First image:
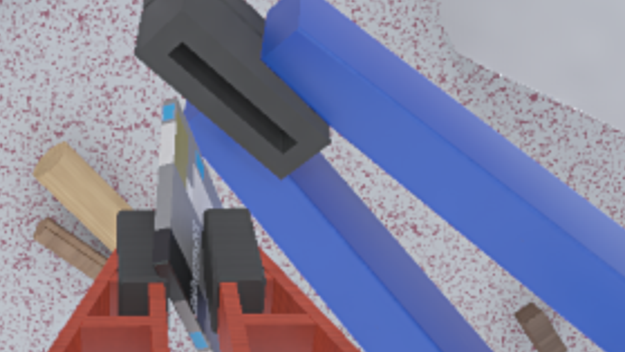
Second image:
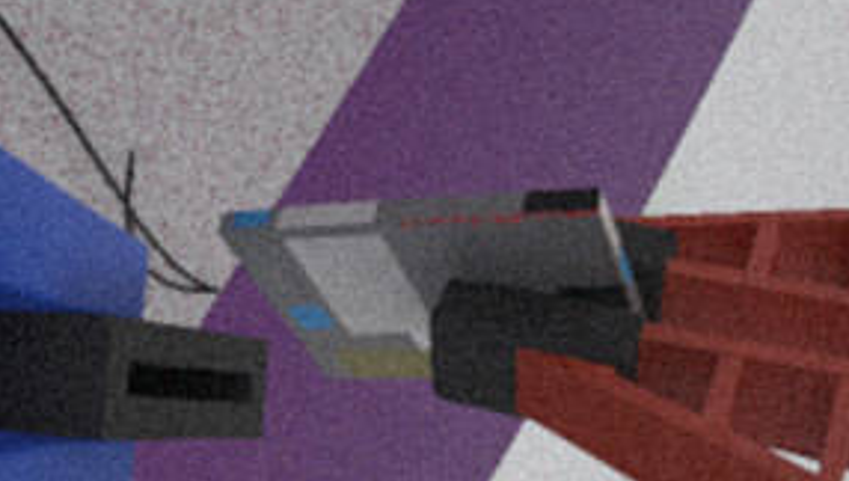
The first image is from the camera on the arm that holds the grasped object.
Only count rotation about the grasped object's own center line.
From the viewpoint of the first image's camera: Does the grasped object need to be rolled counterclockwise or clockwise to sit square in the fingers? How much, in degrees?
clockwise, 20.5°

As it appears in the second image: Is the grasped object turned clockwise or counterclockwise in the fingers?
counterclockwise

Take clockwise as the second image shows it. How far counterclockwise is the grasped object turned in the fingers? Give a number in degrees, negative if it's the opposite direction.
+20.5
